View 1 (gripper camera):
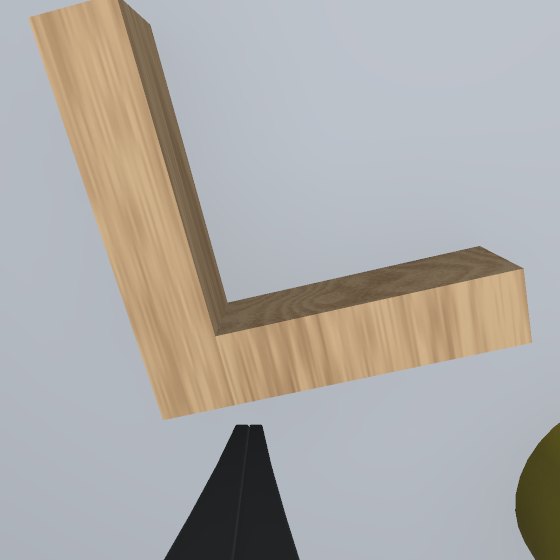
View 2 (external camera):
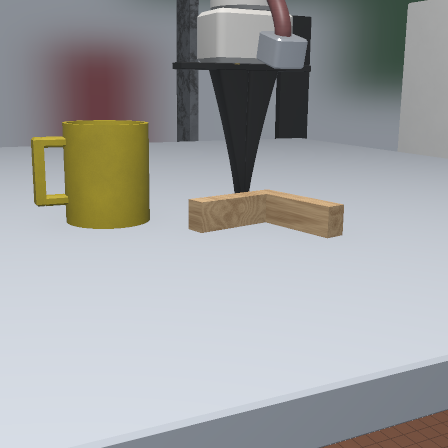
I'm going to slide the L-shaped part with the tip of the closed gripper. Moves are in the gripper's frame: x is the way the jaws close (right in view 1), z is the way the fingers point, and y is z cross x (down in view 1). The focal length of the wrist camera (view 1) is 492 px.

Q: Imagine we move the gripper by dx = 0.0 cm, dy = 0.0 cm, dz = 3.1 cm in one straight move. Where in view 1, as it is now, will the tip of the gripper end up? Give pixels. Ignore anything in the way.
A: (256, 391)

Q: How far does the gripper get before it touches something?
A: About 1.8 cm
